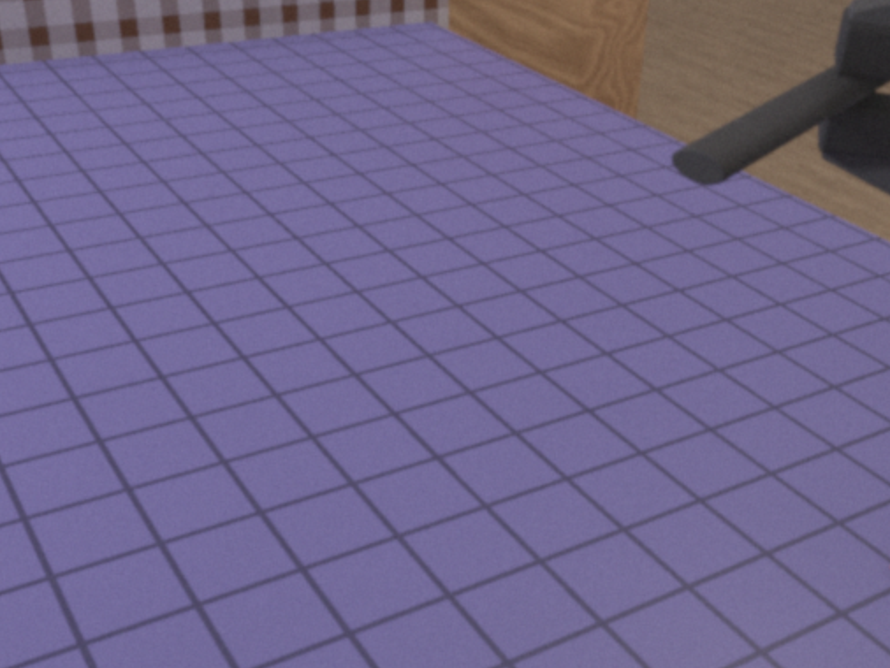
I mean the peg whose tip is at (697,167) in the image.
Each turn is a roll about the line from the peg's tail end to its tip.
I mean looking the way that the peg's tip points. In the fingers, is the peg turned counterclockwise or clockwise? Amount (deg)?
4° clockwise
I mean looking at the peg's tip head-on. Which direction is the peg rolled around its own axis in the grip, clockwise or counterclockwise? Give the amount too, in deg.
4° counterclockwise
